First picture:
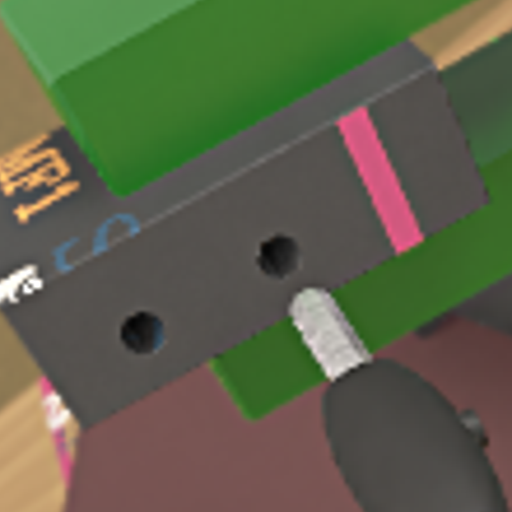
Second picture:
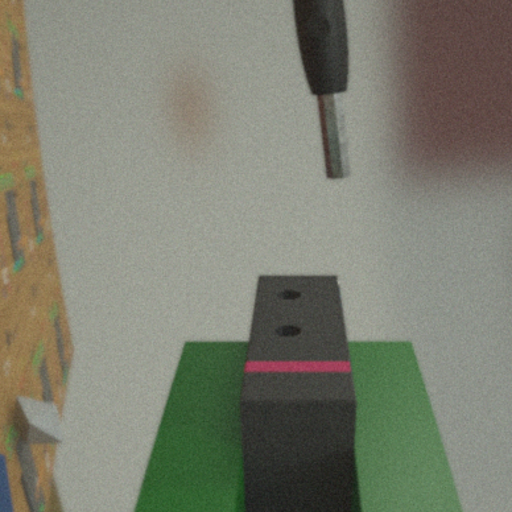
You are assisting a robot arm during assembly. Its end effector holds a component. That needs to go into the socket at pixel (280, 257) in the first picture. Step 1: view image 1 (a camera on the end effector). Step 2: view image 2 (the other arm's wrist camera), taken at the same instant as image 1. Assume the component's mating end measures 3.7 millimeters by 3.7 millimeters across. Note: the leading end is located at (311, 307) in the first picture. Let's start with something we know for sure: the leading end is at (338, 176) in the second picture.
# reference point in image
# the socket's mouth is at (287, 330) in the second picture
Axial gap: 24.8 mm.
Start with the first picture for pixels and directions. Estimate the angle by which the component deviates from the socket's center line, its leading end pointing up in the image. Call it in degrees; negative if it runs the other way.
+7

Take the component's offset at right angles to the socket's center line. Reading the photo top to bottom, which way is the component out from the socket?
Toward the top

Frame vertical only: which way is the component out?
Toward the top
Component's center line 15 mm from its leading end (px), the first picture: (374, 404)
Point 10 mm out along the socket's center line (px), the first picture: (312, 300)
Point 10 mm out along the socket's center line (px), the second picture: (287, 272)
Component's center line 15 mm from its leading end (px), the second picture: (327, 78)
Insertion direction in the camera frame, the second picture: [0.00, 0.87, 0.49]
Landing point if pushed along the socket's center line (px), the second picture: (335, 326)
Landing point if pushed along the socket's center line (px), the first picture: (229, 197)

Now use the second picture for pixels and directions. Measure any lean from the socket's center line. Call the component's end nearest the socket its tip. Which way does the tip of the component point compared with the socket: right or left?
Right

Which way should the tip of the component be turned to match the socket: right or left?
Left
